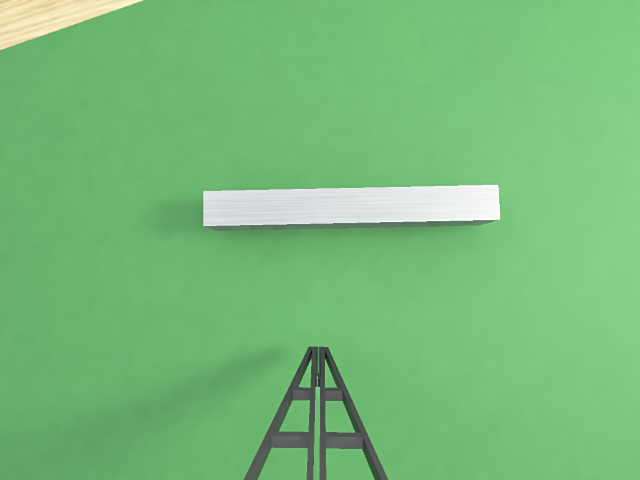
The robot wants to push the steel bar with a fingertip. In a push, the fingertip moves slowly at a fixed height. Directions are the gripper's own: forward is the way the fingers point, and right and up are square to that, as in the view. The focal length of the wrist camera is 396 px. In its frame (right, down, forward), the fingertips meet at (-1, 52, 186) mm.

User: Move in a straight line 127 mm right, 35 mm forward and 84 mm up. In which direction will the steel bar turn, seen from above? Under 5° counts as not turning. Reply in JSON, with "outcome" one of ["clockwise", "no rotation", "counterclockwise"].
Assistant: {"outcome": "no rotation"}

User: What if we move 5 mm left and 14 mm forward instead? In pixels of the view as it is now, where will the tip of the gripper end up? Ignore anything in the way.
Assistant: (308, 334)

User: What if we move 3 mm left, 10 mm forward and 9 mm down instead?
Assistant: (312, 354)
